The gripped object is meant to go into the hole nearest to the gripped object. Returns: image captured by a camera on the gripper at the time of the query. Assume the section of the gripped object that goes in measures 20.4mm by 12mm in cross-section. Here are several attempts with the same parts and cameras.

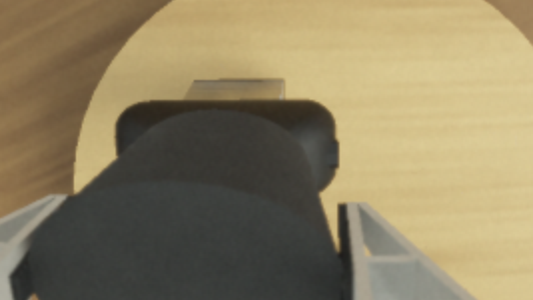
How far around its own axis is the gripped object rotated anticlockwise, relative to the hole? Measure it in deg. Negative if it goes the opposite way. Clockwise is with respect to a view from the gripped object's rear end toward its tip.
0
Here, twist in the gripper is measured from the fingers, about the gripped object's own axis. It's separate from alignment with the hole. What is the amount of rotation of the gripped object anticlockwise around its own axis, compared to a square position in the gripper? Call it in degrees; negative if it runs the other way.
1
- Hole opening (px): [239, 105]
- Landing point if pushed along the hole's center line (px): [239, 104]
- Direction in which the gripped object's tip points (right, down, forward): [0.01, -0.18, 0.98]

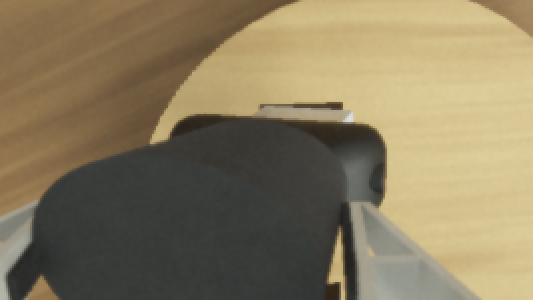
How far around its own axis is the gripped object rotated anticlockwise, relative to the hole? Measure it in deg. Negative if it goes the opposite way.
0
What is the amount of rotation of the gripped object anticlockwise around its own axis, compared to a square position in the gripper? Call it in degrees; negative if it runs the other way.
0
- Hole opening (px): [301, 127]
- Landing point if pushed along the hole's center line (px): [304, 114]
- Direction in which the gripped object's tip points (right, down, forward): [0.24, -0.07, 0.97]

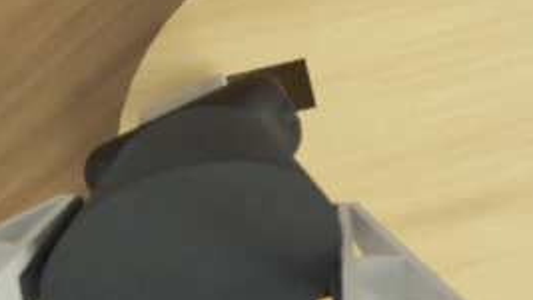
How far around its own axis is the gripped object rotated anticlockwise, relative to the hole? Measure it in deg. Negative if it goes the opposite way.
12
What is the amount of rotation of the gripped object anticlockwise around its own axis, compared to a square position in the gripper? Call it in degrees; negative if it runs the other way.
25
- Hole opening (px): [267, 92]
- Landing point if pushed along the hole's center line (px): [194, 110]
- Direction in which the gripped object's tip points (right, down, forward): [-0.14, -0.14, 0.98]

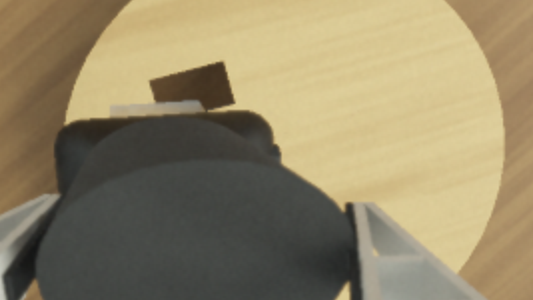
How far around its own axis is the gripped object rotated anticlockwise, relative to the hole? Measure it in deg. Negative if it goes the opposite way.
-13
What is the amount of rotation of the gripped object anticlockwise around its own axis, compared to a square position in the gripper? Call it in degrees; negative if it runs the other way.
1
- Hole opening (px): [192, 92]
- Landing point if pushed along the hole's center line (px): [162, 99]
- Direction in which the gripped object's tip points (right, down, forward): [-0.27, -0.08, 0.96]

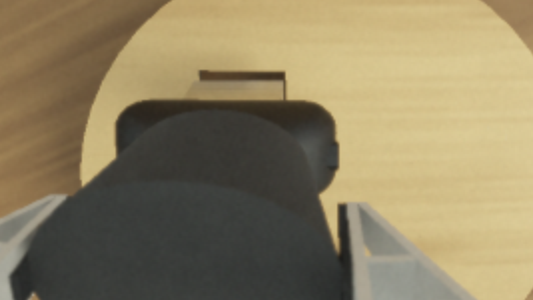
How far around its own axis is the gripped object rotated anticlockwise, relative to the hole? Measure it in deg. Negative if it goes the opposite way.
0
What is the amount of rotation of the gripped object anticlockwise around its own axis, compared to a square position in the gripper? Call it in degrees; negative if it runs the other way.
0
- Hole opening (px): [242, 95]
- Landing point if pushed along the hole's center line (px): [242, 95]
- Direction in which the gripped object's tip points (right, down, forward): [0.01, -0.18, 0.98]

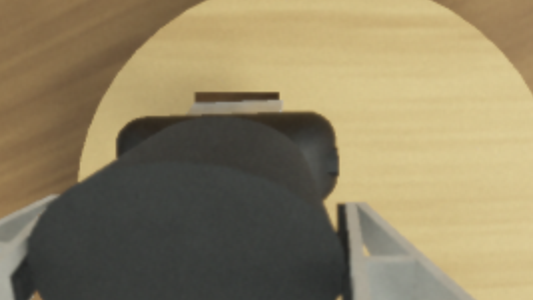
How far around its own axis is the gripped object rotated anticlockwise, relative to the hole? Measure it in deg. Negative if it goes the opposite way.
3
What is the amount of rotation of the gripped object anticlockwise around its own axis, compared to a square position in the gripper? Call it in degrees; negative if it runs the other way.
3
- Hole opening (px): [237, 116]
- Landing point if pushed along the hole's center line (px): [244, 116]
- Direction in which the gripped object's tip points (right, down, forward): [0.01, -0.09, 1.00]

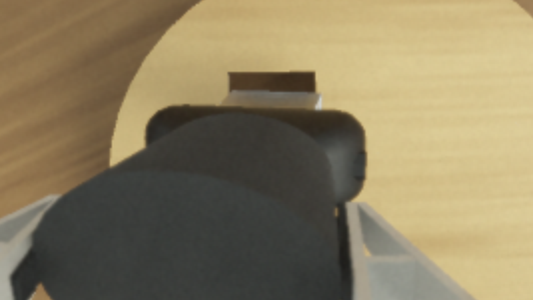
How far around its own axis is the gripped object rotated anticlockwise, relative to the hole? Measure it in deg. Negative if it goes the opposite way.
-1
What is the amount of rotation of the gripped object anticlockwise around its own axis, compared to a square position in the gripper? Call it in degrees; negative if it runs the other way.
0
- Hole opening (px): [272, 96]
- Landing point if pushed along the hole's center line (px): [279, 104]
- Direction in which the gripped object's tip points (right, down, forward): [0.13, -0.14, 0.98]
